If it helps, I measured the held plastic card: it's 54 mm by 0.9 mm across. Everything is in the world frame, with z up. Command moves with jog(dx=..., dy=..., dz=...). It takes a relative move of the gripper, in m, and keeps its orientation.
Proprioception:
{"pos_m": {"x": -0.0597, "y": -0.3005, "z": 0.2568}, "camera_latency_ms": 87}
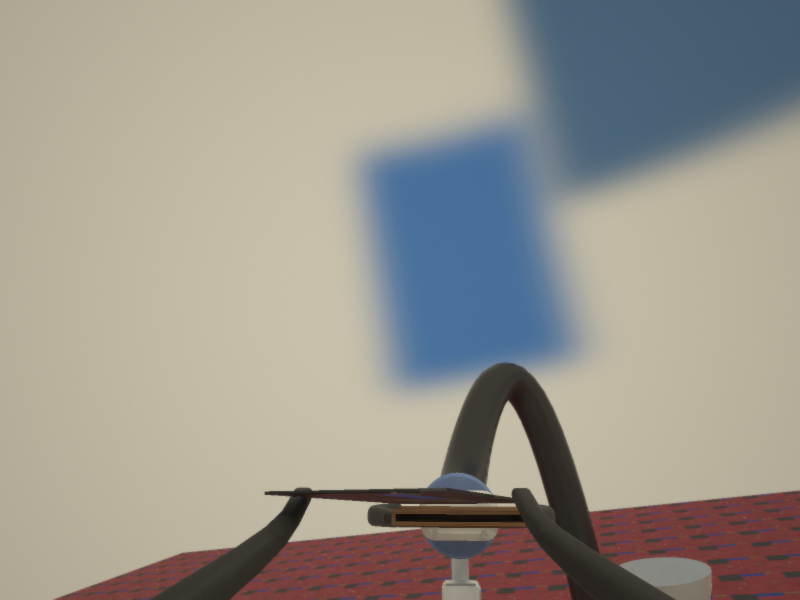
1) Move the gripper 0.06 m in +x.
jog(dx=0.0600, dy=0.0000, dz=0.0000)
